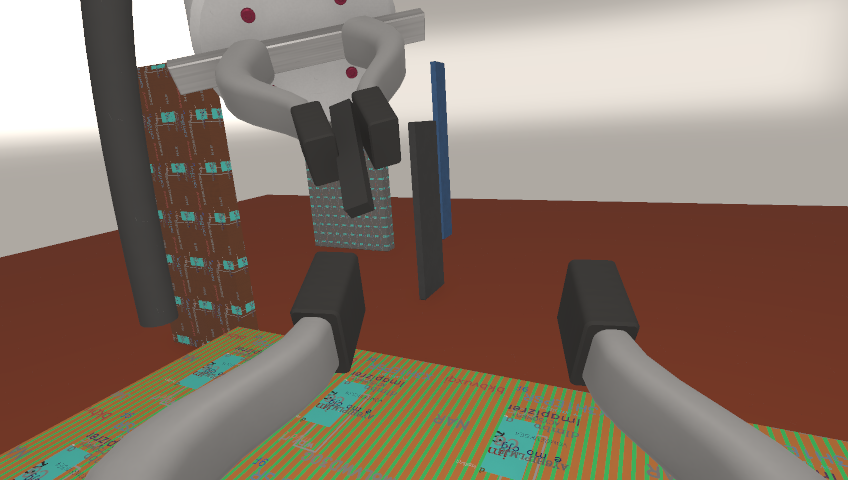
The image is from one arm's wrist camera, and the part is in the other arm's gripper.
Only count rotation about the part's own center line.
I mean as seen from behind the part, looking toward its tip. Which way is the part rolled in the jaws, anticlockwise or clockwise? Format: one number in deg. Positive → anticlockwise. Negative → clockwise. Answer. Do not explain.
-19
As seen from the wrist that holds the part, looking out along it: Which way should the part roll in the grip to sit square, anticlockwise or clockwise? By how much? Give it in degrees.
19° anticlockwise
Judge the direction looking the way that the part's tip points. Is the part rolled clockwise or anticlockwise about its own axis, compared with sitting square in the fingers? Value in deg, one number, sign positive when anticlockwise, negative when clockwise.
-19
